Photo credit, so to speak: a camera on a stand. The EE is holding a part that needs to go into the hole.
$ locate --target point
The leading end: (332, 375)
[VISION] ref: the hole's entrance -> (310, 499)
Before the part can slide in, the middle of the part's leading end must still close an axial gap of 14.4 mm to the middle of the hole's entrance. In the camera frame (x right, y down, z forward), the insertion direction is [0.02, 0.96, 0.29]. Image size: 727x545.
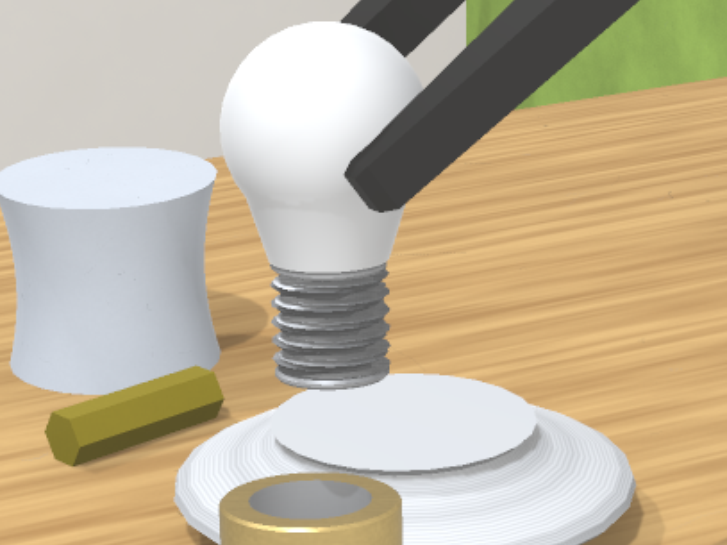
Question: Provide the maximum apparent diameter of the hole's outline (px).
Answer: 123
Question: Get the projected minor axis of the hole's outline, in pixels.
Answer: 39
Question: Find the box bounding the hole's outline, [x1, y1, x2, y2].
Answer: [248, 480, 371, 519]
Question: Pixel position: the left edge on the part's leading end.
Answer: (275, 376)
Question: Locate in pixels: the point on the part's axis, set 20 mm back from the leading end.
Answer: (327, 207)
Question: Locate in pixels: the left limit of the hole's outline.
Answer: (248, 501)
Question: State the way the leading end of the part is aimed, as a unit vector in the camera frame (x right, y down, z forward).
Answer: [0.02, 0.96, 0.29]
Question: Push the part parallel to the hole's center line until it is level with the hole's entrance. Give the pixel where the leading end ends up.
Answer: (335, 492)
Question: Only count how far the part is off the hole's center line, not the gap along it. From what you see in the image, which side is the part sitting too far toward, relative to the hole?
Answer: The right
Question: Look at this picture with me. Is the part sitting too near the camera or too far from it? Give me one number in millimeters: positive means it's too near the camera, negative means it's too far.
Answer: -2.4 mm
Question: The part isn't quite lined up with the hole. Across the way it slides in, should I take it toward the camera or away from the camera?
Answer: toward
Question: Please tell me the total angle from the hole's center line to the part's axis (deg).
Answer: 0
